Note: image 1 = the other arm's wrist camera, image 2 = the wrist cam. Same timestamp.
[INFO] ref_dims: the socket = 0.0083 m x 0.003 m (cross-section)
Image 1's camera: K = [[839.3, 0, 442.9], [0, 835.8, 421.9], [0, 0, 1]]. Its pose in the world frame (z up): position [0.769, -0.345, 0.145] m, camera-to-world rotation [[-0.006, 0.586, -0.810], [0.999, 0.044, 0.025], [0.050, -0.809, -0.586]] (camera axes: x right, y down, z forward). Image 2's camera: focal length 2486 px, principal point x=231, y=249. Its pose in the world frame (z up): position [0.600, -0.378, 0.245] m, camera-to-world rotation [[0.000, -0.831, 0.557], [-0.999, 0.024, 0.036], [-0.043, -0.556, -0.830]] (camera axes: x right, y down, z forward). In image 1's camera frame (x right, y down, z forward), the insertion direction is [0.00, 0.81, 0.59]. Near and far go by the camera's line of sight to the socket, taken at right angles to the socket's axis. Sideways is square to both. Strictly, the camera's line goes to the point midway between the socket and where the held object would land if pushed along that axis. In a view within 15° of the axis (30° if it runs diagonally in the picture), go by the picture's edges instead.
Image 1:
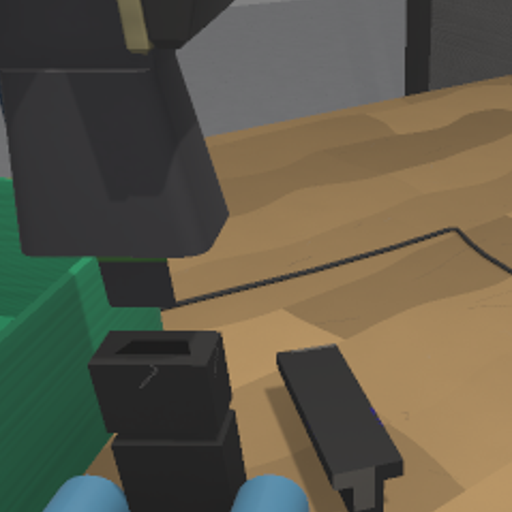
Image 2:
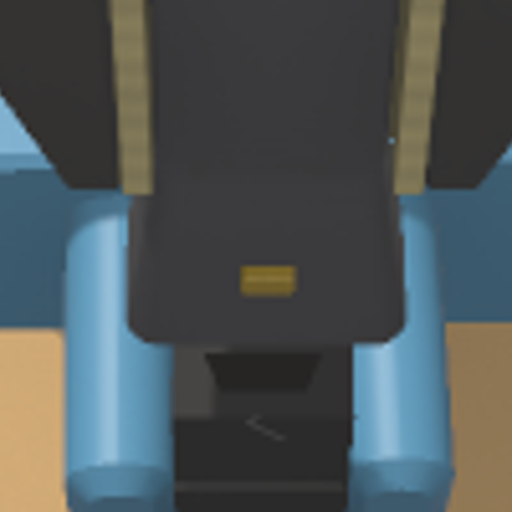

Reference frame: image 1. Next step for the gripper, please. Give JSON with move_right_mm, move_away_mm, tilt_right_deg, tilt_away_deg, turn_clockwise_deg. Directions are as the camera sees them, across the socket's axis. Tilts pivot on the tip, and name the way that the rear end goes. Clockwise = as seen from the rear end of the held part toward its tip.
{"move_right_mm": 0.0, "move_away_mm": 0.0, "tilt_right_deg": 0, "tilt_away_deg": 0, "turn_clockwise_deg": 0}
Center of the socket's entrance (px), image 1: x=156, y=347
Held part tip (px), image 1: x=146, y=302
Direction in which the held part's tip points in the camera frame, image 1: [0.00, 0.81, 0.59]
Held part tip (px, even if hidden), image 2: x=263, y=330
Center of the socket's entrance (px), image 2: x=263, y=372
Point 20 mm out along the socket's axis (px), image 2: x=267, y=208
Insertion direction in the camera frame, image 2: [0.00, 0.56, 0.83]
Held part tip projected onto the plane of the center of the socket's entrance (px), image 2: x=262, y=372
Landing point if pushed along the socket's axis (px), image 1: x=156, y=347
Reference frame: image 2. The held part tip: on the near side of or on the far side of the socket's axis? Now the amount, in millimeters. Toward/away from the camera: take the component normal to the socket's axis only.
0.0 mm
